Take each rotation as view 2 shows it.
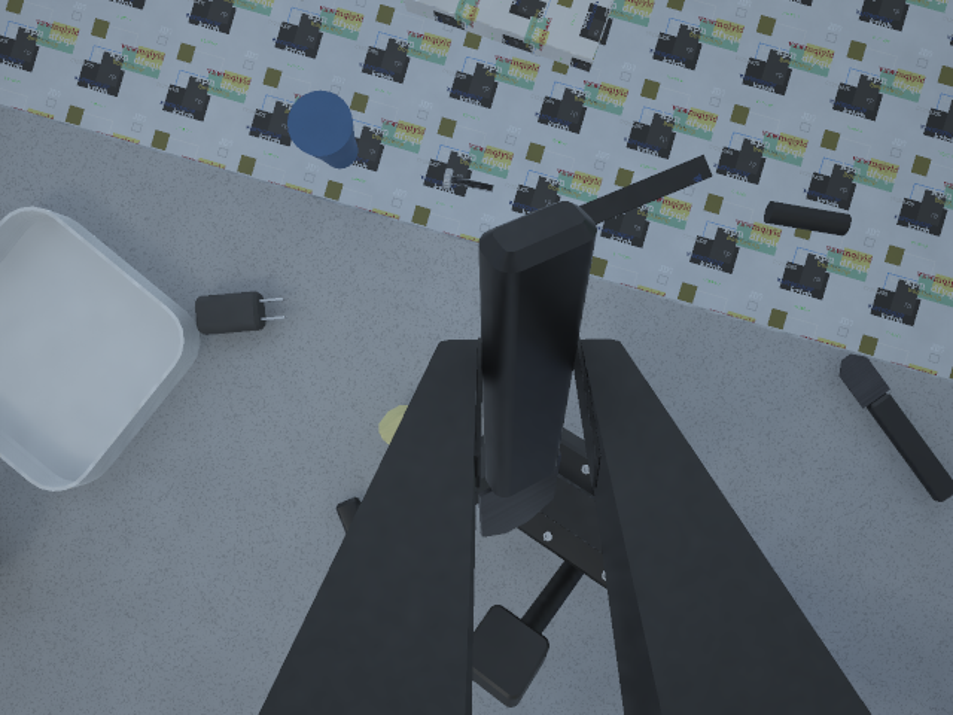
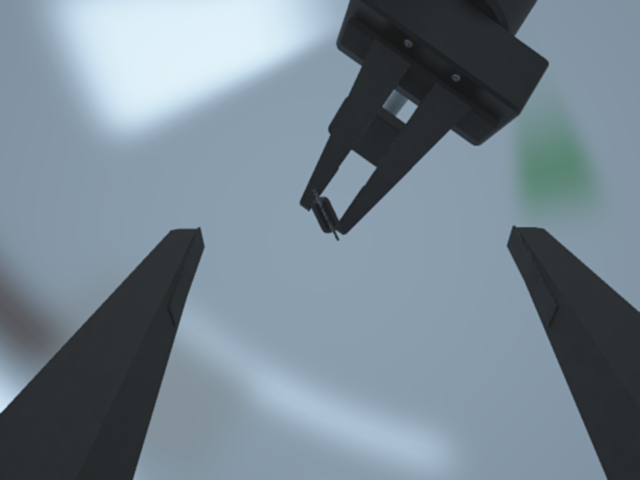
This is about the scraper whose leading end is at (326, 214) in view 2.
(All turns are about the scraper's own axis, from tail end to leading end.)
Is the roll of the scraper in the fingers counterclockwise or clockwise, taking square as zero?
clockwise

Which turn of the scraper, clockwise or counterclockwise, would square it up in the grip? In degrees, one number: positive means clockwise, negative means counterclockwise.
-29

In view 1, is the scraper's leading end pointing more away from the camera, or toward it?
away
